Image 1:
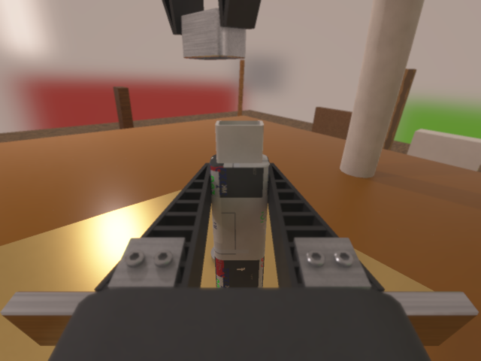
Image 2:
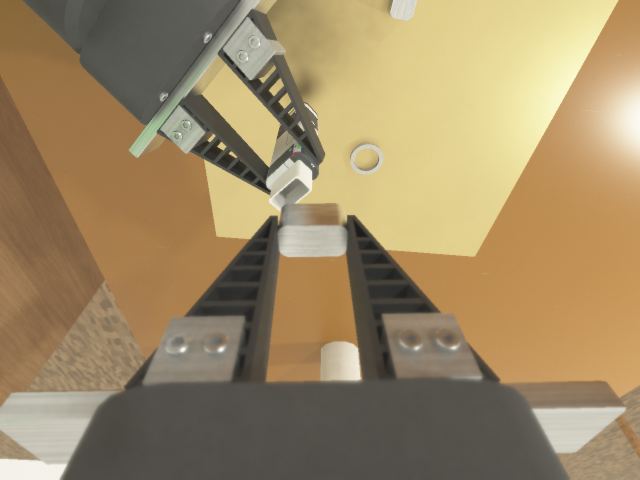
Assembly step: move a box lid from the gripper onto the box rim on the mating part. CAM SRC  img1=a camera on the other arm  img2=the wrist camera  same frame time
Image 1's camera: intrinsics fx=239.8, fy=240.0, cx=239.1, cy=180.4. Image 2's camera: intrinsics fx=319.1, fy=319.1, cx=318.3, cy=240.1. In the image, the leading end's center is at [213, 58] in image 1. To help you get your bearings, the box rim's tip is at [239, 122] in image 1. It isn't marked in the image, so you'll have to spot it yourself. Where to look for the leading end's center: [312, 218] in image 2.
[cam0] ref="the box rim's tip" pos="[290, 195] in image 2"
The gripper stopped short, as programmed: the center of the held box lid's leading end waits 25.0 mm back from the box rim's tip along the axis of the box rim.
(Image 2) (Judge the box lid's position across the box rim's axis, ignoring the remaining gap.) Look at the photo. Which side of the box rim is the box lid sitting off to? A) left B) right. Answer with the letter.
B

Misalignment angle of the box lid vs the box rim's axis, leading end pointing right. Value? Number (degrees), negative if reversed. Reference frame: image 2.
0

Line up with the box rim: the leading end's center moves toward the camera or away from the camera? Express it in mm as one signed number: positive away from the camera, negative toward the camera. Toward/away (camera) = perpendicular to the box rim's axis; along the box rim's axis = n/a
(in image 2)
5

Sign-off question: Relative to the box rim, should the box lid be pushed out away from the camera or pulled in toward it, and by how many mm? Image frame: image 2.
Out away from the camera, 5 mm

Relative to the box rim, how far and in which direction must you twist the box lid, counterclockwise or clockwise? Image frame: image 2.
Twist it 43° counterclockwise.

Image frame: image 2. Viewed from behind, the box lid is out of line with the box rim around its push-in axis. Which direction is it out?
Clockwise

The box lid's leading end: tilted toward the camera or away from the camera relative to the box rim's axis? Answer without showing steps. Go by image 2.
Toward
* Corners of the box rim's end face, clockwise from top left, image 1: [216, 120], [262, 120], [264, 125], [214, 125]
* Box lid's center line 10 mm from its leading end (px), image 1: [213, 29]
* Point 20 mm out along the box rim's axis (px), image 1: [239, 72]
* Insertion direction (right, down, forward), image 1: [0.00, 0.90, 0.43]
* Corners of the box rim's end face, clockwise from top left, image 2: [267, 201], [297, 174], [313, 189], [283, 214]
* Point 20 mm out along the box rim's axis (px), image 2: [287, 219]
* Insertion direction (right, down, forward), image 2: [-0.01, -0.62, 0.78]
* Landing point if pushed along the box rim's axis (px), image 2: [312, 187]
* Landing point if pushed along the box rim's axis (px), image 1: [216, 120]
